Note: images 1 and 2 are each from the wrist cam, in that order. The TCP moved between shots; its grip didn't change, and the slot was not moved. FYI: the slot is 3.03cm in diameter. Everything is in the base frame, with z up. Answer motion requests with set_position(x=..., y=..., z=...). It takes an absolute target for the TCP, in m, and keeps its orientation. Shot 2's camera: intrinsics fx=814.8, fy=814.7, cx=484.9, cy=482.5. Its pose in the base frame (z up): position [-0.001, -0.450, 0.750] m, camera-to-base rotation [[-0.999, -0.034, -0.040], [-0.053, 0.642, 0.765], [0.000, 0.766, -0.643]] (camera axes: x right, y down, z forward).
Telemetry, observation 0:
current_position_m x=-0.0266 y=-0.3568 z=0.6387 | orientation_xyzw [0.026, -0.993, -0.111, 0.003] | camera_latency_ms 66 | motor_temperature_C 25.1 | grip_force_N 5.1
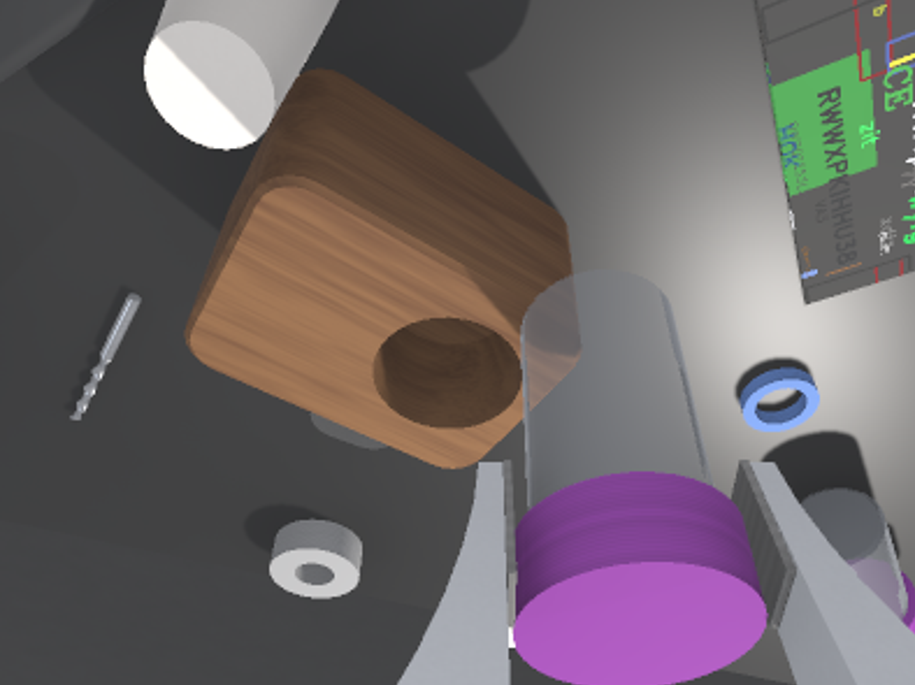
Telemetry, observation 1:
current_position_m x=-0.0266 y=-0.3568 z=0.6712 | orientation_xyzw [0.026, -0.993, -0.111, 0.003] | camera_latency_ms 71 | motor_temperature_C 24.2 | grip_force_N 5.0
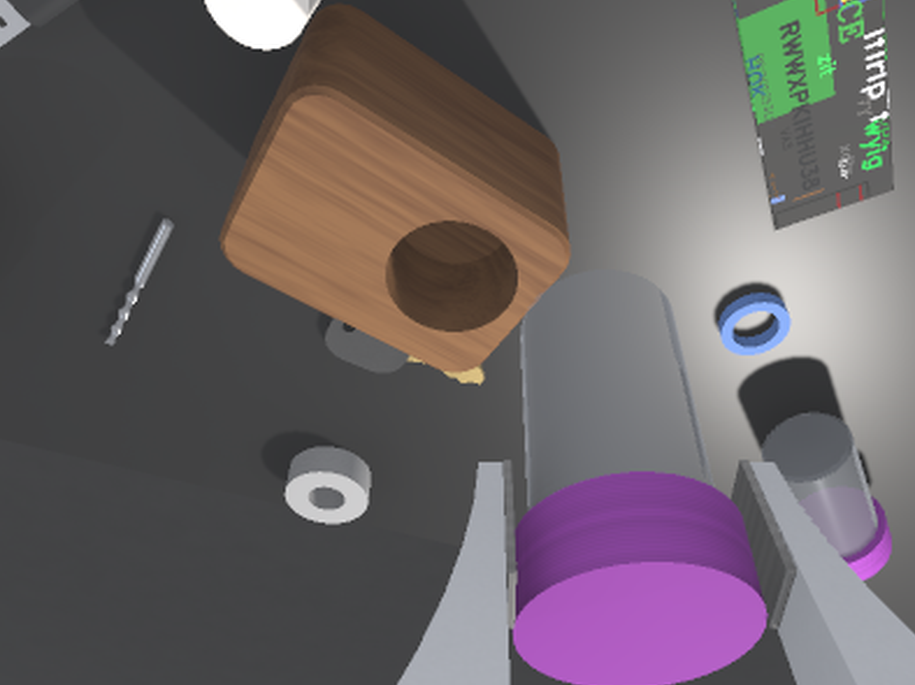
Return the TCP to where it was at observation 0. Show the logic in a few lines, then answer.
Now at x=-0.0266 y=-0.3568 z=0.6712
Move by x=0.0000 y=0.0000 z=-0.0325
x: -0.0266 + 0.0000 = -0.0266
y: -0.3568 + 0.0000 = -0.3568
z: 0.6712 - 0.0325 = 0.6387
Answer: set_position(x=-0.0266, y=-0.3568, z=0.6387)
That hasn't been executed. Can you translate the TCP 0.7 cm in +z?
set_position(x=-0.0266, y=-0.3568, z=0.6782)
